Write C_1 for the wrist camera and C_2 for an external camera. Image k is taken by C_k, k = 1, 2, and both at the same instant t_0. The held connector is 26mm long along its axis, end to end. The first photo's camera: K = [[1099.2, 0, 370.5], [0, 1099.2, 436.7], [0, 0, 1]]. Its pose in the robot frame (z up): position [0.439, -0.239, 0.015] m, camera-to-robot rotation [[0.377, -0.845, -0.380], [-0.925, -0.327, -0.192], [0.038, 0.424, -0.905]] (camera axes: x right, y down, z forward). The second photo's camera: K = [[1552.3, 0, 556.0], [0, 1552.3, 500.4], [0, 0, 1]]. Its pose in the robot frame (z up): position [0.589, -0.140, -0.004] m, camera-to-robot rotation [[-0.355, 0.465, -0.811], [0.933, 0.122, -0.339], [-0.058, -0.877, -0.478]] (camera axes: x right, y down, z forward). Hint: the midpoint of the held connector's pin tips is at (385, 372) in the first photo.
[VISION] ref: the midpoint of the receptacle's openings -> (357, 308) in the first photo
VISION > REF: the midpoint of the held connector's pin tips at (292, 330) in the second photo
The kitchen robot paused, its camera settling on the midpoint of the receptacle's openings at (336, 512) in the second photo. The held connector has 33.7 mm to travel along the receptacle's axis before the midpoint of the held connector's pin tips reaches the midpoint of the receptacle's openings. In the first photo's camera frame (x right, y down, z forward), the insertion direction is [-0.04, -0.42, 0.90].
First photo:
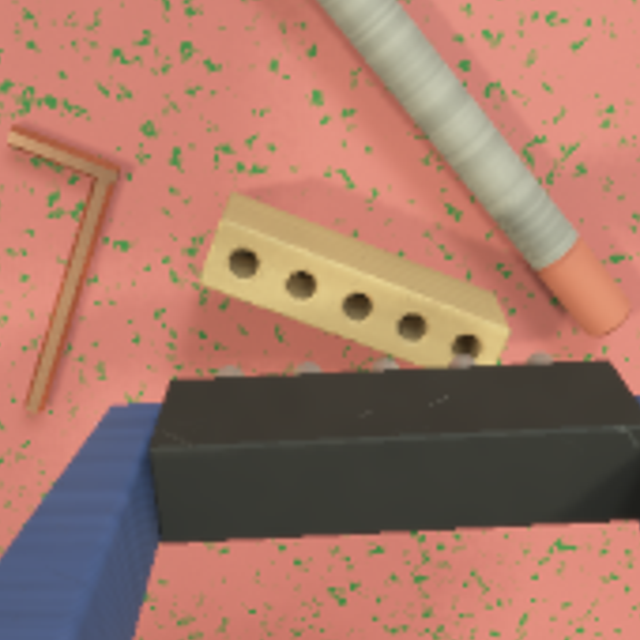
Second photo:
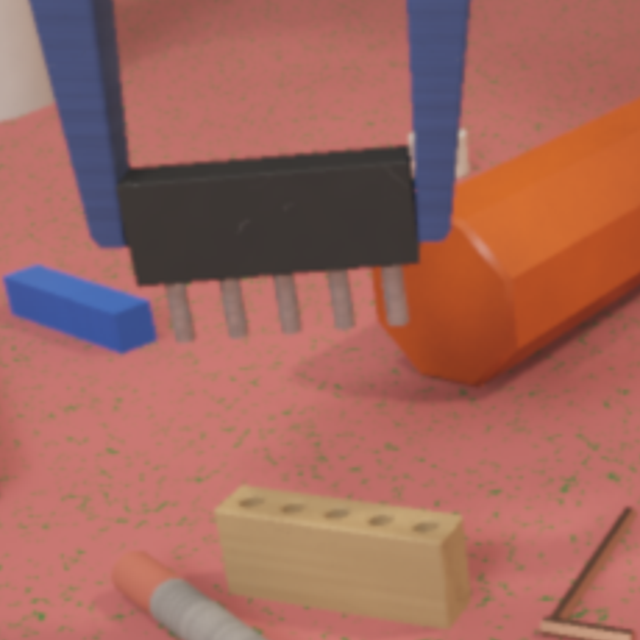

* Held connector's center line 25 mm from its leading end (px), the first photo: (403, 483)
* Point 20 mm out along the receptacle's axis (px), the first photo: (362, 362)
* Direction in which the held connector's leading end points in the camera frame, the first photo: [-0.05, -0.42, 0.91]
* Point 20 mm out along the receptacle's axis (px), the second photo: (320, 400)
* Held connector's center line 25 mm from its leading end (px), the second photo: (265, 168)
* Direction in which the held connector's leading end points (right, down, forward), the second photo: [0.07, 0.87, 0.48]
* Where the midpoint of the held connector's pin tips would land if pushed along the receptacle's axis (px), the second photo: (321, 525)
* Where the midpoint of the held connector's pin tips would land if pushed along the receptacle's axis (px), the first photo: (372, 277)

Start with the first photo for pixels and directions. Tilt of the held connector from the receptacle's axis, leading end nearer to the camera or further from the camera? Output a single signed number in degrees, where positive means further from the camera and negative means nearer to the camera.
0

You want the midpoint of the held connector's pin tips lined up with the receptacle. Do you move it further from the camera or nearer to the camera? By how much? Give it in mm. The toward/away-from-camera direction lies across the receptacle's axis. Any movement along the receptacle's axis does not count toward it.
Further, 4.0 mm

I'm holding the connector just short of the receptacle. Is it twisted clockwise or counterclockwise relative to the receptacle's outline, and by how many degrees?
Counterclockwise, 24 degrees.

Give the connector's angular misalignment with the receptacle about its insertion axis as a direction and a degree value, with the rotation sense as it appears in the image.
anticlockwise 24 deg
